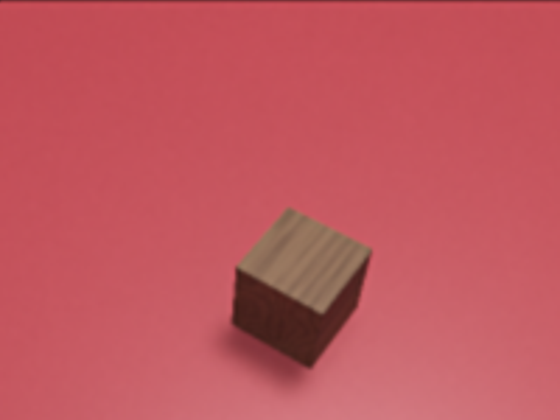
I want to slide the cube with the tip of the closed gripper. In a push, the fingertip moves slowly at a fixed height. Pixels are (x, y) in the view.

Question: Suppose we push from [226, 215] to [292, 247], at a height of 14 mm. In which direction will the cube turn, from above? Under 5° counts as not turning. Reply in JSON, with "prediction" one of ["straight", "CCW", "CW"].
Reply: {"prediction": "CW"}
